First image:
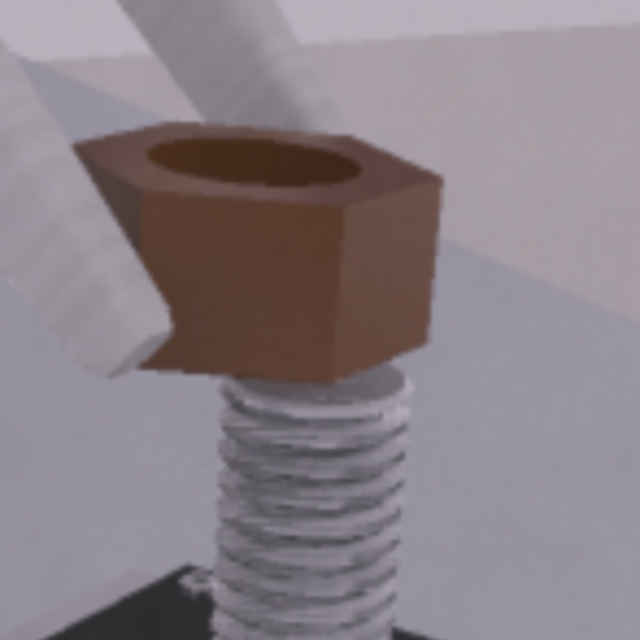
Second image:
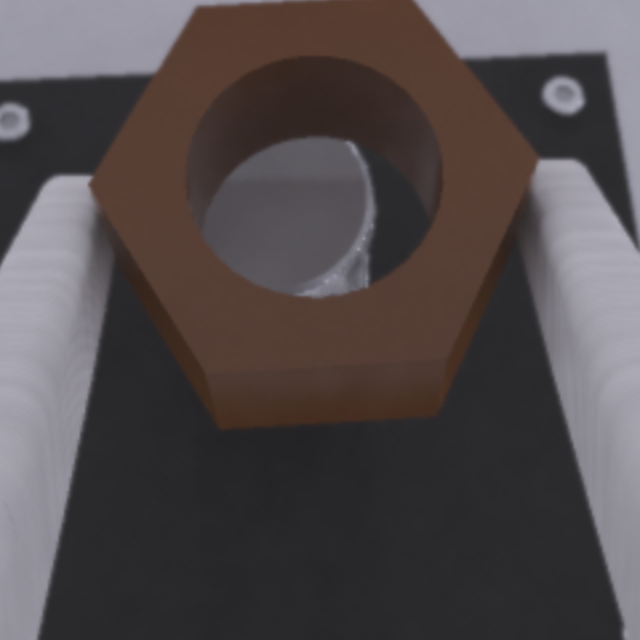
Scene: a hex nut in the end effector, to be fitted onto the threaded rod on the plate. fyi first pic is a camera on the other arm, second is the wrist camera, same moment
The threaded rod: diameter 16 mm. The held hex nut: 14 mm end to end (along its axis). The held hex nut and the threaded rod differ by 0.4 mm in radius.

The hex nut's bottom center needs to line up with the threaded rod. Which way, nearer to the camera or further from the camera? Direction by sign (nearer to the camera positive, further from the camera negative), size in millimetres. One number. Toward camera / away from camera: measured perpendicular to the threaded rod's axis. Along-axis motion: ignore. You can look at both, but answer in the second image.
-5.0
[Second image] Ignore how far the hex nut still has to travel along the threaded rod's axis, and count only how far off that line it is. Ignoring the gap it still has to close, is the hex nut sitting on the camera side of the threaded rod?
Yes
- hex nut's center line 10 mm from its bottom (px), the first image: (251, 207)
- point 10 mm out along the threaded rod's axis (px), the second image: (270, 142)
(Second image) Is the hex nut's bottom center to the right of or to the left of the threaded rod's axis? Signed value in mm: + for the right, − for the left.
3.4
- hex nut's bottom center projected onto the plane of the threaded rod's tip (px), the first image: (242, 370)
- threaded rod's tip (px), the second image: (271, 195)
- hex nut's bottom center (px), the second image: (316, 244)
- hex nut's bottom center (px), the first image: (244, 331)
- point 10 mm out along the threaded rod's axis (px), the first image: (324, 253)
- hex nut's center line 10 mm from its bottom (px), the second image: (314, 192)
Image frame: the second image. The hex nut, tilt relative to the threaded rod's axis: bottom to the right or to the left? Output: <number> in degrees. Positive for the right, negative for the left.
2
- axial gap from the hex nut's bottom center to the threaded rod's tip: 3.2 mm
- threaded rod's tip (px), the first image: (316, 375)
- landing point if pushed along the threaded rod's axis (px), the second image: (315, 259)
